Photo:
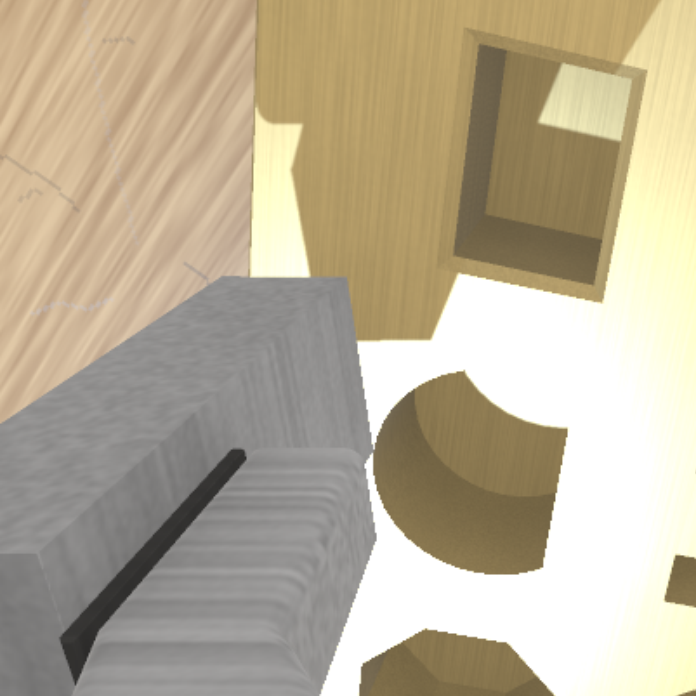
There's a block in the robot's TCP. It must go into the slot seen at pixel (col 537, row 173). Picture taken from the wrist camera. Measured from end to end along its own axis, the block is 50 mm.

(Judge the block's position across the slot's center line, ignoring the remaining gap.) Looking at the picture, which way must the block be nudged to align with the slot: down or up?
Up
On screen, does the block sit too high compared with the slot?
No
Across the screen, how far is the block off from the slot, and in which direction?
24 mm to the left
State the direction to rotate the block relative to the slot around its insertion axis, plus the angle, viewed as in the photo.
clockwise, 12.6°
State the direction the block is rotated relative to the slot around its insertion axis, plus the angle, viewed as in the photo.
counterclockwise, 12.6°
